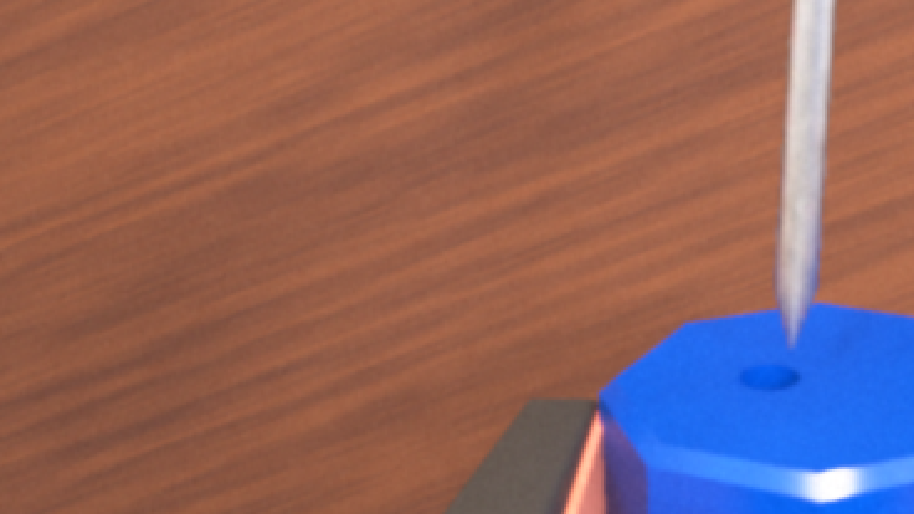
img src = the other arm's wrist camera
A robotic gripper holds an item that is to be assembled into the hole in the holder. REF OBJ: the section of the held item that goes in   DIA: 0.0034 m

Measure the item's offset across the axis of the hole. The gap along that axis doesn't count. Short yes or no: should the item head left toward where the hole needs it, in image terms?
Yes

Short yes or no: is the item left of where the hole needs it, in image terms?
No

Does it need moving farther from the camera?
Yes.

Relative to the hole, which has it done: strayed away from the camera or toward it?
toward

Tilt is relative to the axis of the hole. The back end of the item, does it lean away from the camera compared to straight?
No

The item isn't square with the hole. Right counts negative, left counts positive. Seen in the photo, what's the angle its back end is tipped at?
-4°
